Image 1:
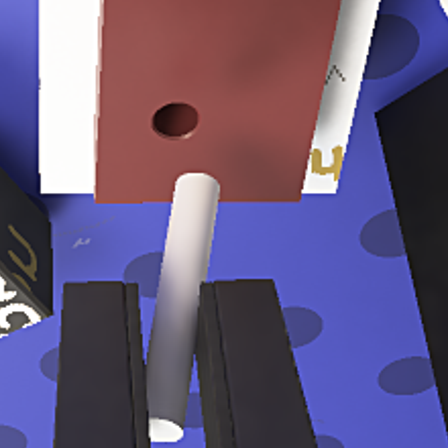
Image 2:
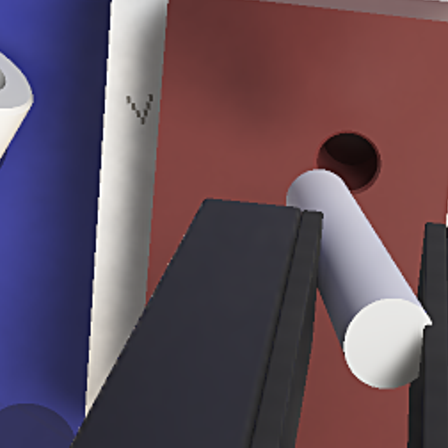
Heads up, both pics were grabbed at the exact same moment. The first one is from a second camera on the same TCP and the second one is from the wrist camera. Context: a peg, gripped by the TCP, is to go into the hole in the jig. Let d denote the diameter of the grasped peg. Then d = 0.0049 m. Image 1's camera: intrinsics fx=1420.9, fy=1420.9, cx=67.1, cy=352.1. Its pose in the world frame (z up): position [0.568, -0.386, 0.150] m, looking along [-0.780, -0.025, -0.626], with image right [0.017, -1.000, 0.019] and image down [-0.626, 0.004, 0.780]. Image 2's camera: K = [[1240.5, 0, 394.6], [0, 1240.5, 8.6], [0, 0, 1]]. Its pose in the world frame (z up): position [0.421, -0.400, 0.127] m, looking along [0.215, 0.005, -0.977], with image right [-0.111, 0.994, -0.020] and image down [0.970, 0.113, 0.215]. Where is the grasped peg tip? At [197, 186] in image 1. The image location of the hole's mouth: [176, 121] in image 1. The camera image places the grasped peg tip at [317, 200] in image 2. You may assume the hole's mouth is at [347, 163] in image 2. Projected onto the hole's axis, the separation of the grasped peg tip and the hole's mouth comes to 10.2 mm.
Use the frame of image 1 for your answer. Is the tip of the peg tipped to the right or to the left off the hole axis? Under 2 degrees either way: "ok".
right

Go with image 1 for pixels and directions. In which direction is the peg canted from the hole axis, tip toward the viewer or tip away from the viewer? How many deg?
7 degrees toward

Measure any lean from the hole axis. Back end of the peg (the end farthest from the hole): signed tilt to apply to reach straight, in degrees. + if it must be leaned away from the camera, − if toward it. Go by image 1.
-7°

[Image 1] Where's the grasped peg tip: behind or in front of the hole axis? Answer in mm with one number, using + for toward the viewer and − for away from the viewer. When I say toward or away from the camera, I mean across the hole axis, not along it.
-0.6

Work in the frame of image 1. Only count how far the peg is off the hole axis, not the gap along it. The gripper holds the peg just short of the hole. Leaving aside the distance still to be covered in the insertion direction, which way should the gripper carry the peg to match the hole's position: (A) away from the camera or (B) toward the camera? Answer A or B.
B
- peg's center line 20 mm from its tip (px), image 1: [173, 338]
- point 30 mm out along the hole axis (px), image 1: [196, 321]
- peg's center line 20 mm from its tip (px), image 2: [357, 280]
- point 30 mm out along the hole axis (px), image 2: [319, 326]
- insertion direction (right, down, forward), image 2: [0.02, -0.21, 0.98]
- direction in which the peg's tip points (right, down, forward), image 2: [-0.18, -0.09, 0.98]
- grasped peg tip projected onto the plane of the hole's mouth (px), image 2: [327, 156]
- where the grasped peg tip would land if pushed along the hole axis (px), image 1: [191, 123]

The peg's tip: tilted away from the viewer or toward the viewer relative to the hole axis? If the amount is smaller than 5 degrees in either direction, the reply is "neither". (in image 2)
away

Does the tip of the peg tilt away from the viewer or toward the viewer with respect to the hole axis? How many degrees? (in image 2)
9 degrees away
